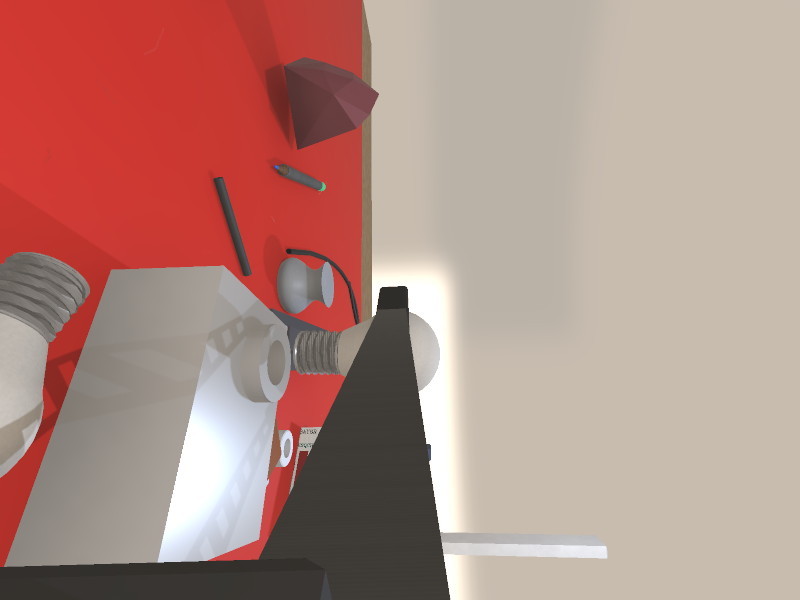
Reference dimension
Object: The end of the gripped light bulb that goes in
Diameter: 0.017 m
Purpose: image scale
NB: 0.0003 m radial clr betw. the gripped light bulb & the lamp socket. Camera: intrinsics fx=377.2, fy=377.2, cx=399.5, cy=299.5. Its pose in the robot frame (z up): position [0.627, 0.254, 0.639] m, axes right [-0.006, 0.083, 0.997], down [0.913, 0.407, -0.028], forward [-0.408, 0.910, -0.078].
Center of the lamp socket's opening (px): (276, 362)
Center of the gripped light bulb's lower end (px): (301, 352)
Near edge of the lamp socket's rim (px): (267, 363)
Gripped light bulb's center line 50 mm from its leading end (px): (431, 353)
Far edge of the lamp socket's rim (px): (285, 362)
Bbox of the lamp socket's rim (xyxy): [267, 340, 285, 385]
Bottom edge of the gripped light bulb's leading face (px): (300, 372)
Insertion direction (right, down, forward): [-1.00, 0.03, 0.08]
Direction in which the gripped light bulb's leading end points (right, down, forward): [-0.99, 0.01, 0.13]
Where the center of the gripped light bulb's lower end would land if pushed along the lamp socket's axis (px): (274, 352)
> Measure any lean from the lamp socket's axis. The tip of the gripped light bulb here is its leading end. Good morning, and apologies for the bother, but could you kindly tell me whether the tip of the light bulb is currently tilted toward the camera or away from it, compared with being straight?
Away
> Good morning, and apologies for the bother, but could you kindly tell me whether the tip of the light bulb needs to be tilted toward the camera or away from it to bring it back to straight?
Toward
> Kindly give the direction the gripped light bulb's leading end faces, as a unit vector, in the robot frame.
[-0.04, 0.03, -1.00]
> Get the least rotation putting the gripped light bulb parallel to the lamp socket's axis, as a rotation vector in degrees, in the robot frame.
[-2, -2, 0]
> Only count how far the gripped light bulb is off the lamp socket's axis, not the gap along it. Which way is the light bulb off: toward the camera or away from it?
Toward the camera, 2.9 mm.
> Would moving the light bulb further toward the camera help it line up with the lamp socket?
No
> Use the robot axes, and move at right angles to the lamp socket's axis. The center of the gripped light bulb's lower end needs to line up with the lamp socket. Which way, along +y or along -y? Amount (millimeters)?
+y, 3.8 mm
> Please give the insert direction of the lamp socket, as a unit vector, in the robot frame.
[0.00, 0.00, -1.00]
